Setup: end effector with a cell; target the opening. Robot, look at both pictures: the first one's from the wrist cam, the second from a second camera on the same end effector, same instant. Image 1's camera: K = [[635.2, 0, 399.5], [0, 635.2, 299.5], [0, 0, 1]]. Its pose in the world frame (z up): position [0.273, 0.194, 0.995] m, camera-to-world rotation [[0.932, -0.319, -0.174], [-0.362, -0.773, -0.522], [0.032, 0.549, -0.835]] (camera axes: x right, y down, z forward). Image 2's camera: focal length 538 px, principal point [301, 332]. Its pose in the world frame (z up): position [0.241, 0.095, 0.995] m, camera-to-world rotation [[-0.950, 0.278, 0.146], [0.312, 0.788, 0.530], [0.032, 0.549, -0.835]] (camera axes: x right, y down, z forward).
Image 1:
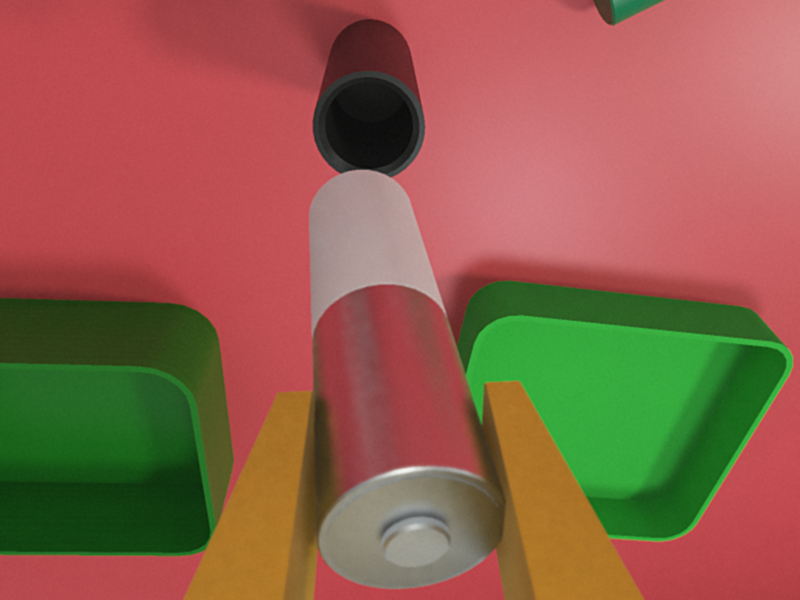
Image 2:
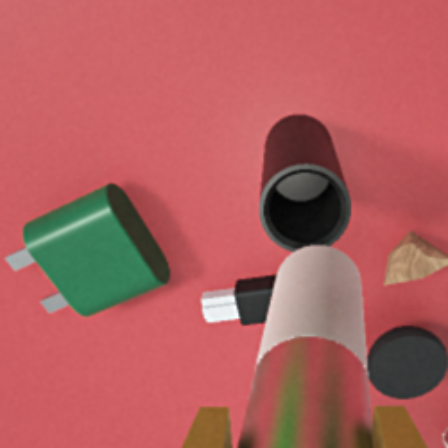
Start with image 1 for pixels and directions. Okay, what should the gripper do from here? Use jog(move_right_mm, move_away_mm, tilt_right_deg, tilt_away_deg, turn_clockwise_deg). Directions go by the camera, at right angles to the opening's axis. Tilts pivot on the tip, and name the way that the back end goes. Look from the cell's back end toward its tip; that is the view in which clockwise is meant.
jog(1.0, -0.9, -6, -1, 0)
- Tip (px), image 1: [360, 217]
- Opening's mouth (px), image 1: [369, 129]
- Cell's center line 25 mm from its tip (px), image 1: [374, 296]
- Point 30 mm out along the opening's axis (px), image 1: [367, 178]
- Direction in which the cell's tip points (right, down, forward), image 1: [-0.13, -0.57, 0.81]
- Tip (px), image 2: [318, 284]
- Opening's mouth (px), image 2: [305, 211]
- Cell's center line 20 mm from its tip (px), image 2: [314, 333]
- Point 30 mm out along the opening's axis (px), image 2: [310, 256]
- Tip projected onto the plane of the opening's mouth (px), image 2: [309, 208]
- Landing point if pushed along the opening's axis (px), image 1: [364, 132]
